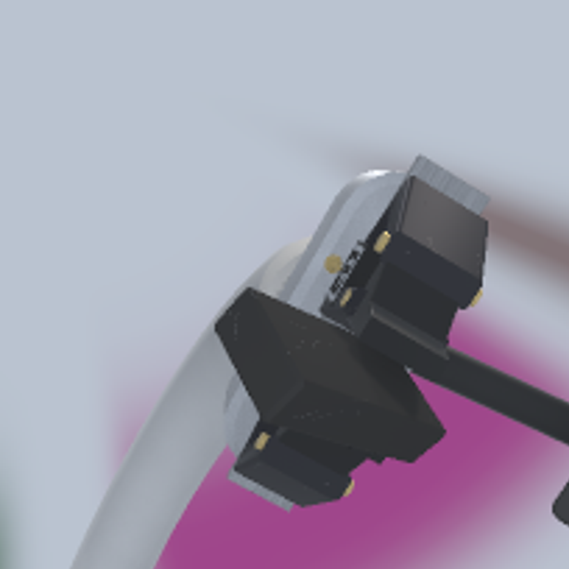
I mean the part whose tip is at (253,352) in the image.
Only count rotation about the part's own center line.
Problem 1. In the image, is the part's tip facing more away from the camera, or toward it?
Toward
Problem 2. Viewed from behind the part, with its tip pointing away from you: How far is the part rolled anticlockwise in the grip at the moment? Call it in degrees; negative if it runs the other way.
18
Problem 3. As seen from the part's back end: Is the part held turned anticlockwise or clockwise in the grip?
Anticlockwise
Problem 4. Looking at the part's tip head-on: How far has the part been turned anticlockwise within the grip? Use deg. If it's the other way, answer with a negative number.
-18
